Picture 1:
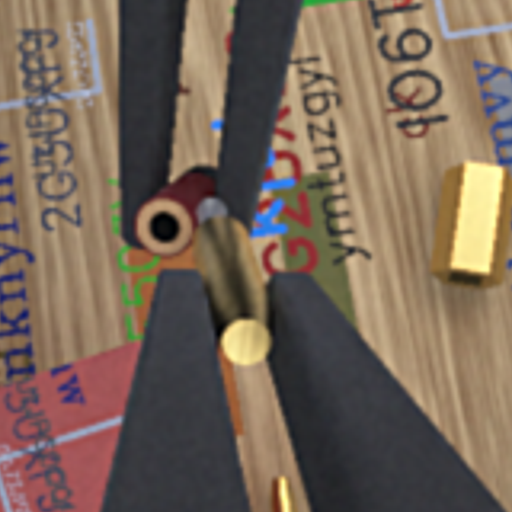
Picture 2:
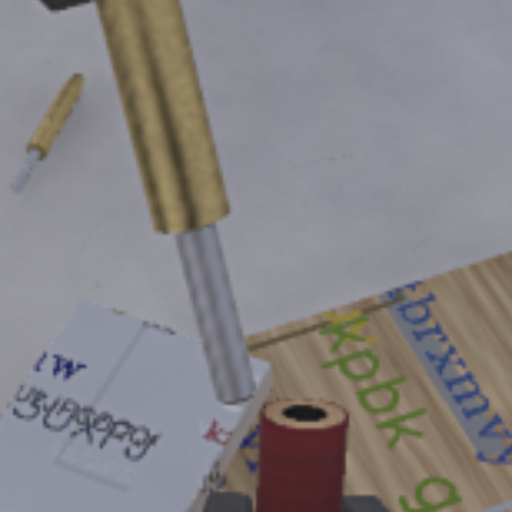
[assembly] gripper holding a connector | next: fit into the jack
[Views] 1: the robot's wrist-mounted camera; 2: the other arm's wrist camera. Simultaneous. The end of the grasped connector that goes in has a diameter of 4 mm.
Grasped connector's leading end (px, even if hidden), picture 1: (211, 211)
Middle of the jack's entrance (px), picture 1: (164, 227)
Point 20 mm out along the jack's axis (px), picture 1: (126, 261)
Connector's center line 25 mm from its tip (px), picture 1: (224, 258)
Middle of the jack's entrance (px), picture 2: (304, 413)
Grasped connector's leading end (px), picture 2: (237, 398)
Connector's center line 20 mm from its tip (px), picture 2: (186, 198)
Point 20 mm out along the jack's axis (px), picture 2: (316, 215)
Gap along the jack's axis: 0.30 cm
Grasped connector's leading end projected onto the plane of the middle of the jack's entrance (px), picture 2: (236, 428)
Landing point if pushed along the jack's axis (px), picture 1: (216, 206)
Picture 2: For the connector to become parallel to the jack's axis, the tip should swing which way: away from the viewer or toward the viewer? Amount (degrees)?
2 degrees toward
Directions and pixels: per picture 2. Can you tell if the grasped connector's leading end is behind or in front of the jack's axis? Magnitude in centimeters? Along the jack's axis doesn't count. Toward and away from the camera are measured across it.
0.48 cm in front
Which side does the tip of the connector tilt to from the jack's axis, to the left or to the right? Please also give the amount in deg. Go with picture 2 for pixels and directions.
16 degrees right
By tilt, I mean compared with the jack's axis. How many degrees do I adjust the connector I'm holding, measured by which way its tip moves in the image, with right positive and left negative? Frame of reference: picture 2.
-16°
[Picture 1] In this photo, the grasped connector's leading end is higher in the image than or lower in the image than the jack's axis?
Higher
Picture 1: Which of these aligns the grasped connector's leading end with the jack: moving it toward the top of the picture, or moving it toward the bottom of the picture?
Down
